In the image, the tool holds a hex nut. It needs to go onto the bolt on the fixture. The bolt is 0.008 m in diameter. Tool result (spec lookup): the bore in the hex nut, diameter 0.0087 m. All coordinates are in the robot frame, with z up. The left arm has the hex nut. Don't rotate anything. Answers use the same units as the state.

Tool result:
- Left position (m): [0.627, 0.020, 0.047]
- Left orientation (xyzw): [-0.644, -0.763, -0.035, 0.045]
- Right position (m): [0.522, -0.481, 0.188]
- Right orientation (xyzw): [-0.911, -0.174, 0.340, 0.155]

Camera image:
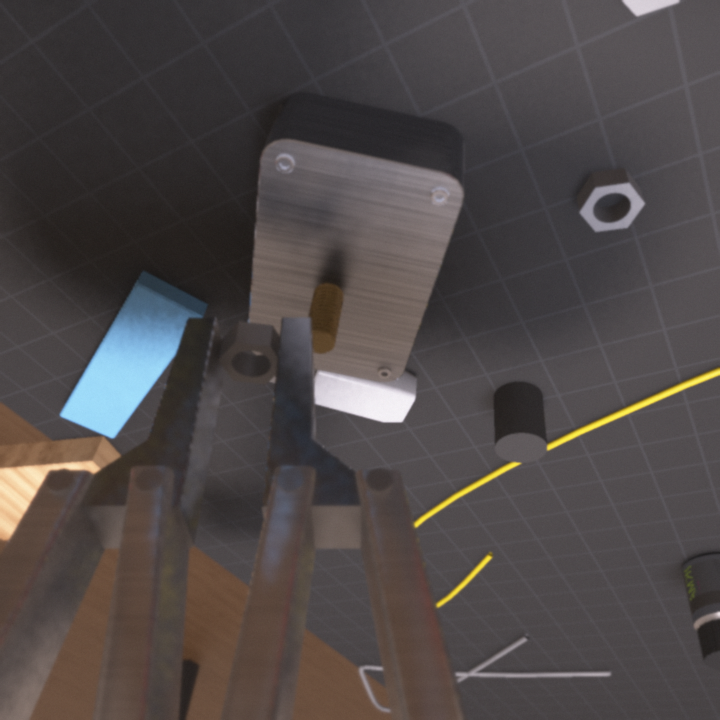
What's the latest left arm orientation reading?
[-0.644, -0.763, -0.035, 0.045]
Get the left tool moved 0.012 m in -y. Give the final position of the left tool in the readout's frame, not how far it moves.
[0.627, 0.008, 0.047]
